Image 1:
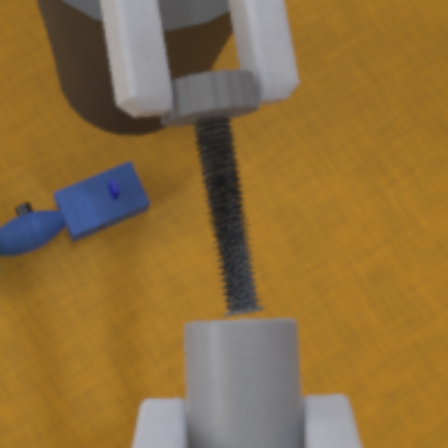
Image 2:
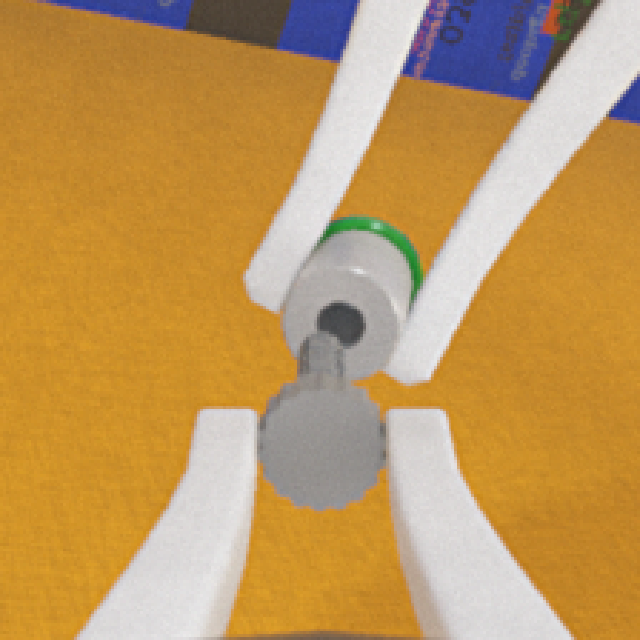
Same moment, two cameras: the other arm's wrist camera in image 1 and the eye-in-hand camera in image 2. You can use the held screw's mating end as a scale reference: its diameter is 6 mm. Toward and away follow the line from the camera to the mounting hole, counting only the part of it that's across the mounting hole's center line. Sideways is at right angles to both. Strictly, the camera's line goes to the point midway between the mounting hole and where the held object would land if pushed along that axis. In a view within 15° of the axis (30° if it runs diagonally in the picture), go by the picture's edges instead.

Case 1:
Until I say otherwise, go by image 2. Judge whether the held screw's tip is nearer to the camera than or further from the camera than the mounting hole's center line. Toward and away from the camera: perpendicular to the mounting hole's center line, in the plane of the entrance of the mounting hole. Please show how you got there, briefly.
Image 2: tip at [320, 353], mounting hole at [340, 325]
Image 1: tip at [244, 313], mounting hole at [240, 320]
Let g be the gap along the axis, d the offset away from image 2's camera, and s the offset to the right in image 2
s ≈ -1.0 mm
In image 2 it looks 4.4 mm out along the axis: 0.3 g + 0.95 d + 0.01 s = 4.4
In image 1 it looks 1.0 mm out along the axis: 1.0 g - 0.02 d = 1.0
Solving: g = 1.1 mm, d = 4.3 mm
Answer: further
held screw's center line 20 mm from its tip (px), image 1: [220, 175]
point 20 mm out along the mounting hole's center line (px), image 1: [233, 177]
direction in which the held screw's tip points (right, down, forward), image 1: [0.16, 0.98, -0.15]
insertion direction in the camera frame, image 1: [0.03, 0.98, -0.19]
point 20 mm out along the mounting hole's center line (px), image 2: [321, 372]
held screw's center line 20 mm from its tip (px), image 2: [321, 405]
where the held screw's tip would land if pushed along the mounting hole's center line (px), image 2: [321, 350]
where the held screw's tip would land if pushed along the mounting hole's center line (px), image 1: [244, 321]
